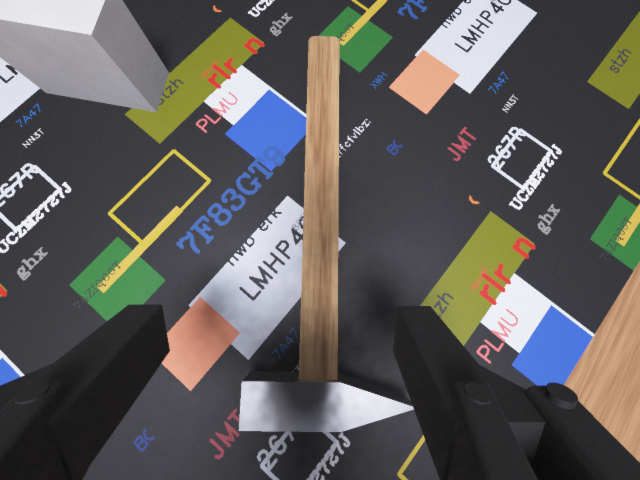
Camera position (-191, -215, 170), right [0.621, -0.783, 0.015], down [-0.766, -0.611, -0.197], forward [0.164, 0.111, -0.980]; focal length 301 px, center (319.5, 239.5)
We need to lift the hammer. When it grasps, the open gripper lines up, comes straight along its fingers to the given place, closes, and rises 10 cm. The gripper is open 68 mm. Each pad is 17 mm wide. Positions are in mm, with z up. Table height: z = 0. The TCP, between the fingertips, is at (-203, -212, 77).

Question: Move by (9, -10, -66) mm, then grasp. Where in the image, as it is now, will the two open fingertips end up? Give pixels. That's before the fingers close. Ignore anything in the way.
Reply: (255, 316) and (387, 316)

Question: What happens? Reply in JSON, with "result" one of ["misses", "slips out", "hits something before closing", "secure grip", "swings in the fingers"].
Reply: {"result": "secure grip"}
